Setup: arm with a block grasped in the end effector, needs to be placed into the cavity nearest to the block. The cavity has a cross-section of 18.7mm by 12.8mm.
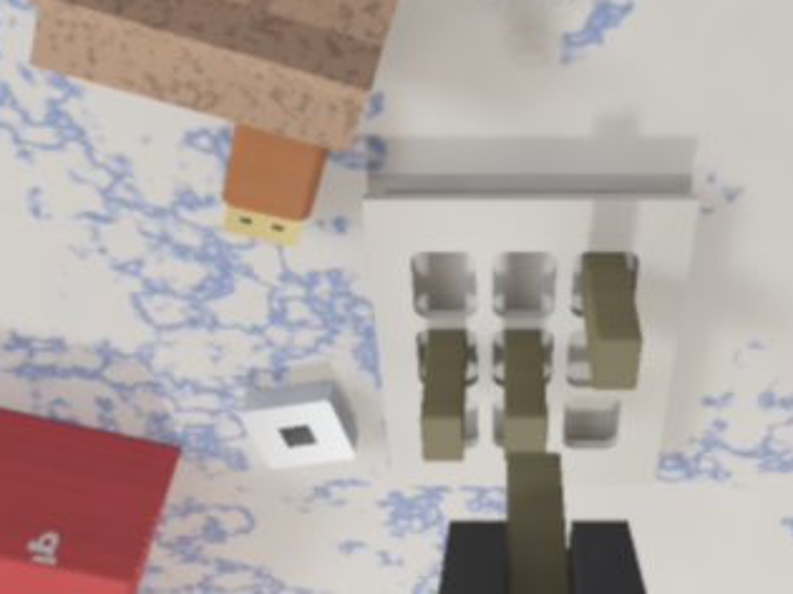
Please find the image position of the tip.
(532, 477)
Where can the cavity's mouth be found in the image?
(524, 285)
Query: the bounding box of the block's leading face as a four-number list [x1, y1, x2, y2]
[507, 451, 558, 503]
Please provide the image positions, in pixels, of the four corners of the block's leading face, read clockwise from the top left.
(508, 451), (558, 451), (554, 503), (507, 503)
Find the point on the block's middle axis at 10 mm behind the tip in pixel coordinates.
(535, 551)
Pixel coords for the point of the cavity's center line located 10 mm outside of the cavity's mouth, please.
(526, 328)
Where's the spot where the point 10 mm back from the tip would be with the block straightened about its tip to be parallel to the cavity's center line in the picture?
(535, 551)
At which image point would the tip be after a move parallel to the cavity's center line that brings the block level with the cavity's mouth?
(524, 280)
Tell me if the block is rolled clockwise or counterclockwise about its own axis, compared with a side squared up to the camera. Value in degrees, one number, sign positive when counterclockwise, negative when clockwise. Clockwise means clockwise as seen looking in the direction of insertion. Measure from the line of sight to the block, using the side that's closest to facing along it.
-3
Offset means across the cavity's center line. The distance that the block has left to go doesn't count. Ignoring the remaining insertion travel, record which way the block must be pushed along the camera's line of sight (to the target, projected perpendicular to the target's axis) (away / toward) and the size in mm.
Away, 1 mm
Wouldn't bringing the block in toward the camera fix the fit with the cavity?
No
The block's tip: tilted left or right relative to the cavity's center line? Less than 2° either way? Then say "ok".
ok
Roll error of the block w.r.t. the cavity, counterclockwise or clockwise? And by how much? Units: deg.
0°
